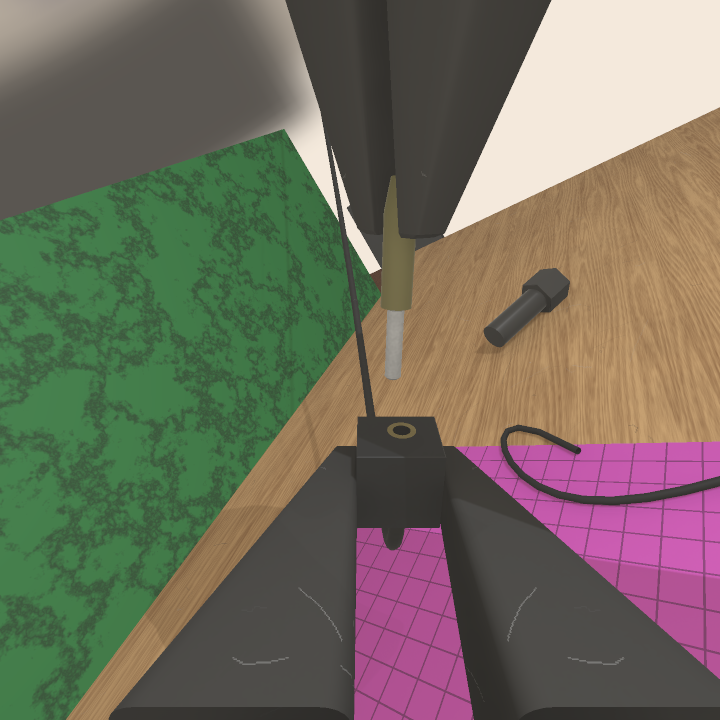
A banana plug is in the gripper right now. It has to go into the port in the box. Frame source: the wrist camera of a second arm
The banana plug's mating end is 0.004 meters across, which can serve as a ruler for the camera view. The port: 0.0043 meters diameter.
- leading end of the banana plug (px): (392, 377)
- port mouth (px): (401, 430)
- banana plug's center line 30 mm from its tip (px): (398, 254)
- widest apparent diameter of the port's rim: 18 px
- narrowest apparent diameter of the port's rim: 10 px
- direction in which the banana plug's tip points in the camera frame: [-0.02, 0.93, 0.37]
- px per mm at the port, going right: 4.2
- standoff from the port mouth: 9.5 mm
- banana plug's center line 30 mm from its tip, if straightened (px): (396, 255)
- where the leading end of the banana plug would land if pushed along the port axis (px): (391, 411)
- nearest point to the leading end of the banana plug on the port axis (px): (403, 395)
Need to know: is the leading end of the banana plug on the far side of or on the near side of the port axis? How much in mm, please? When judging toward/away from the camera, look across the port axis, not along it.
far side, 8.8 mm
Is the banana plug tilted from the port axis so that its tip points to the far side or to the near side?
near side
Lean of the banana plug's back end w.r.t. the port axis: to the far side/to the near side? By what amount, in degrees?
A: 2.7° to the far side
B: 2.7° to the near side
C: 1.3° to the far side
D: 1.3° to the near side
A
